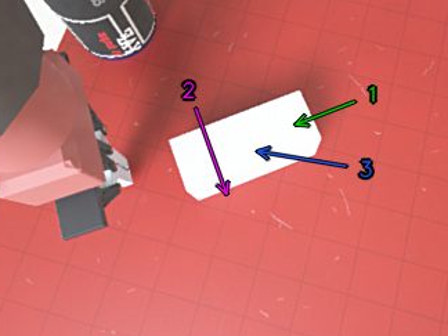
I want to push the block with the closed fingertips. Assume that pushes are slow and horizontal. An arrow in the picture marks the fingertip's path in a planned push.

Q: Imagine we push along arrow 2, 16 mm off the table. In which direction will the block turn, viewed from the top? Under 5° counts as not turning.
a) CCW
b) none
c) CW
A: a
